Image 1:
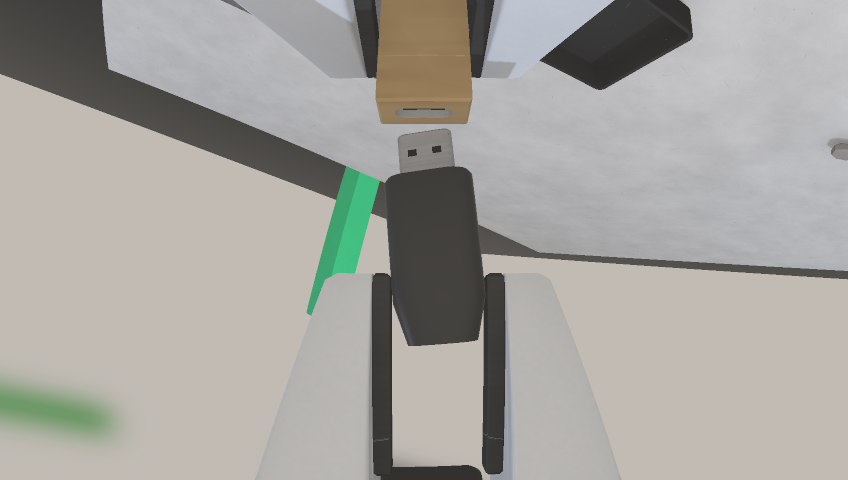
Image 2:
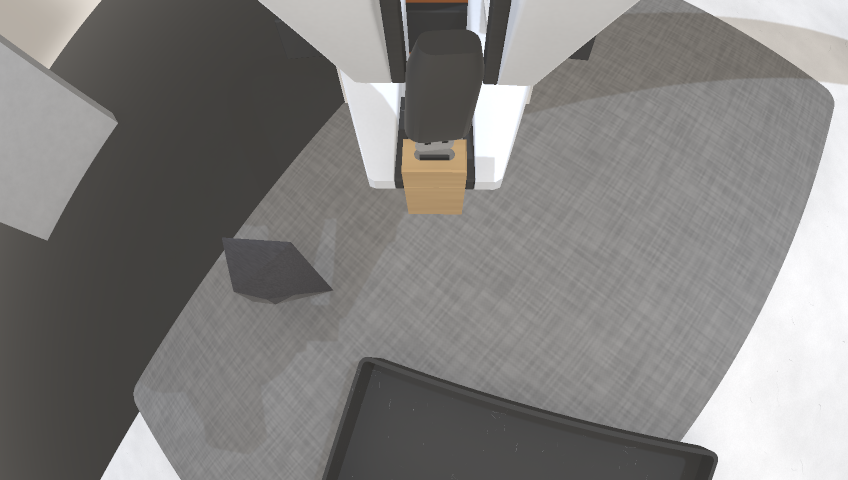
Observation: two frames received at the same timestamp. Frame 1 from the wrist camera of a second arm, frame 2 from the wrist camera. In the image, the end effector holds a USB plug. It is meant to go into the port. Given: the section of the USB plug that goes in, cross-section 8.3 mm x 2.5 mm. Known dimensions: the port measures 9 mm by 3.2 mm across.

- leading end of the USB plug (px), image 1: [424, 134]
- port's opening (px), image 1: [423, 113]
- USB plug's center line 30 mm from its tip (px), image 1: [442, 335]
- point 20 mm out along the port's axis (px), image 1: [423, 239]
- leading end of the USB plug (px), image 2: [434, 145]
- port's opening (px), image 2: [434, 154]
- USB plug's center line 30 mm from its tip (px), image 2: [448, 46]
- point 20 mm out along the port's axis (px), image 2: [433, 98]
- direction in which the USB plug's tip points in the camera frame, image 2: [-0.05, 0.32, 0.95]
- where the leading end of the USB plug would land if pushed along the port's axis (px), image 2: [434, 154]
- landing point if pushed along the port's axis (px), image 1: [424, 113]
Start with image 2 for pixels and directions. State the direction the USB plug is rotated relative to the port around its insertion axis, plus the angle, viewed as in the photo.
counterclockwise, 10°
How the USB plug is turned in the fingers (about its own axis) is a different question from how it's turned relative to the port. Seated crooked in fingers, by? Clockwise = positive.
-11°
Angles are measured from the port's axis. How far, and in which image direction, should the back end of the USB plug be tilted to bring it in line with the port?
5° to the left
